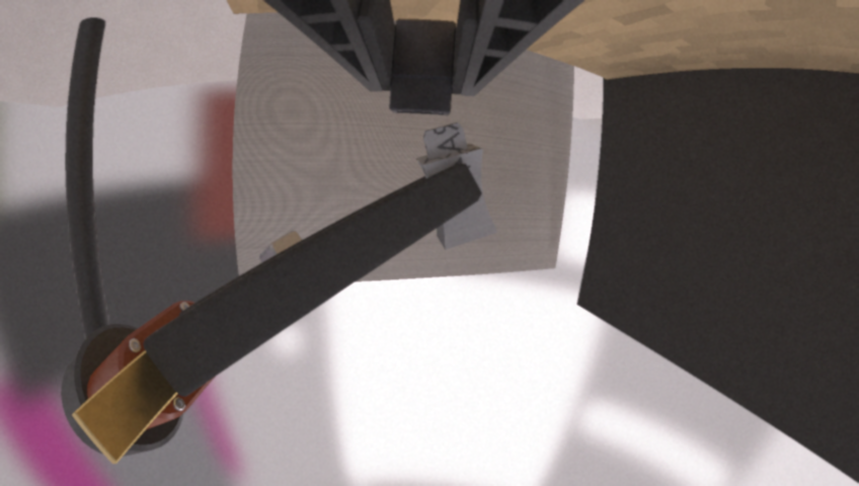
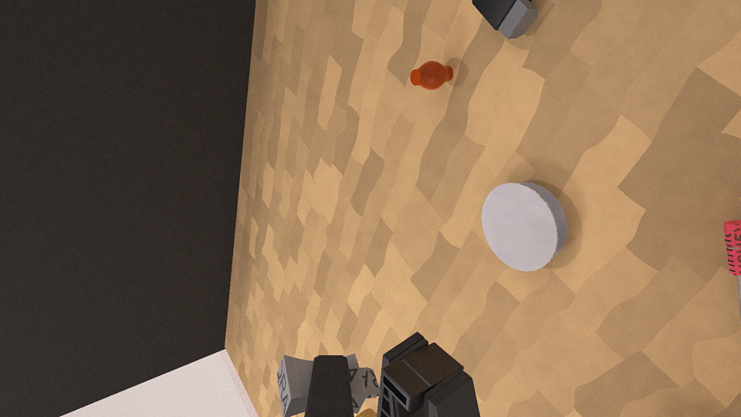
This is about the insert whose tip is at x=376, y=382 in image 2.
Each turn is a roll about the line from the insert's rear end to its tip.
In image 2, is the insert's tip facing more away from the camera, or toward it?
away

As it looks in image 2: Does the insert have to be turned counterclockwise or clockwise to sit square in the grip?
counterclockwise

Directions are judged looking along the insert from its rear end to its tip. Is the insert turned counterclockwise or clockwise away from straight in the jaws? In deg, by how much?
clockwise, 10°

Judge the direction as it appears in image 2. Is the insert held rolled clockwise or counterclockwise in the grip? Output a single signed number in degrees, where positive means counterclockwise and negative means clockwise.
-10

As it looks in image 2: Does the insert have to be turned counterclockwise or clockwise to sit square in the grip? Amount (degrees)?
counterclockwise, 10°
